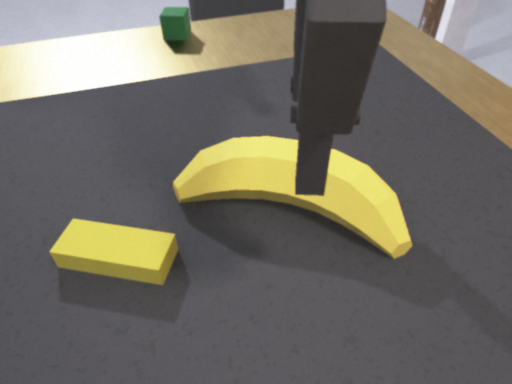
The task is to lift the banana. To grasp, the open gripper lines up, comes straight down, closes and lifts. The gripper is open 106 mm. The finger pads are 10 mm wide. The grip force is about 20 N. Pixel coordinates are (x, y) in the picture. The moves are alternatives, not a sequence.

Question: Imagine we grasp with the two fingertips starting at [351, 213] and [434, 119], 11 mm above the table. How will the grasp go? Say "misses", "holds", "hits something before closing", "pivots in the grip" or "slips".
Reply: hits something before closing

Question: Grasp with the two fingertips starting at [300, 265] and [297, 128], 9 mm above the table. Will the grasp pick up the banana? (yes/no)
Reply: yes

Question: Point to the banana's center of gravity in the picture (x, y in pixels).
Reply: [293, 181]

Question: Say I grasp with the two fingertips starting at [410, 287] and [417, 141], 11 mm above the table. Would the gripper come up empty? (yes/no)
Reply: yes

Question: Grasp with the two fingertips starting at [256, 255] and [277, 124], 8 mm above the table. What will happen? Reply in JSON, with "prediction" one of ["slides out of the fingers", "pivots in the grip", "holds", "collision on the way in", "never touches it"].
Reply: {"prediction": "holds"}

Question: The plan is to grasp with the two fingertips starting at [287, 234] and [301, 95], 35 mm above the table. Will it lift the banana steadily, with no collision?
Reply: No

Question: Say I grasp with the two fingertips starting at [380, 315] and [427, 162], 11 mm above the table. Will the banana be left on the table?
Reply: Yes.

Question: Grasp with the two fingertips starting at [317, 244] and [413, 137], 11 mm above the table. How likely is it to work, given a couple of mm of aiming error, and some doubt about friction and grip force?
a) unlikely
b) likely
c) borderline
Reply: b

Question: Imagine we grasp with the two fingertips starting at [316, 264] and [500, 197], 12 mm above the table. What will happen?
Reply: It slips out as the fingers close.
